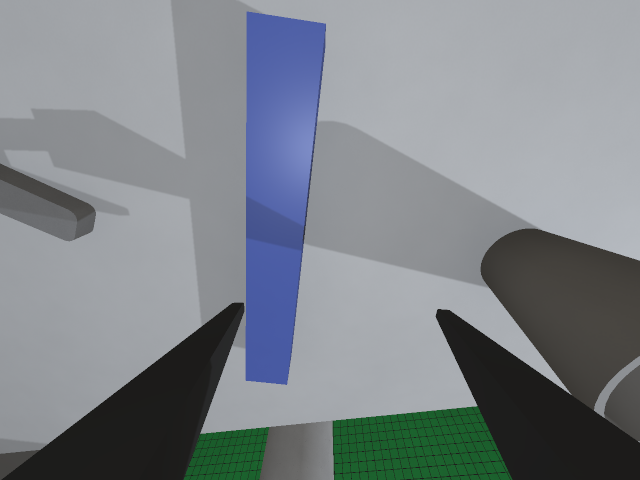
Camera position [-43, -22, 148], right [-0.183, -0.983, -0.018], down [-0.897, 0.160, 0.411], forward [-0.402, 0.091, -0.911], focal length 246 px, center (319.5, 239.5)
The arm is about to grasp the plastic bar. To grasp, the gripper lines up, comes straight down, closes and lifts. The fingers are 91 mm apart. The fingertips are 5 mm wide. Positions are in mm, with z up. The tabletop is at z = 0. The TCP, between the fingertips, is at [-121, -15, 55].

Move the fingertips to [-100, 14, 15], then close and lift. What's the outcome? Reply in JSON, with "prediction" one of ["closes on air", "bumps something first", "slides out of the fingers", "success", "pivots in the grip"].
{"prediction": "success"}

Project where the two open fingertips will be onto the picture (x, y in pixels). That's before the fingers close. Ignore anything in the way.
[206, 241] and [358, 246]

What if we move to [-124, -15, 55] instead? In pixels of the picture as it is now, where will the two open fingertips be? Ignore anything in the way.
[246, 311] and [436, 318]

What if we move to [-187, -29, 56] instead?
[302, 396] and [461, 401]

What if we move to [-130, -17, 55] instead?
[253, 320] and [440, 326]

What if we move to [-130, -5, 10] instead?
[253, 274] and [391, 279]

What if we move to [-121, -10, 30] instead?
[248, 278] and [408, 283]

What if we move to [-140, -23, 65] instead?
[266, 350] and [462, 356]

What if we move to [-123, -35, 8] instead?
[295, 256] and [436, 261]
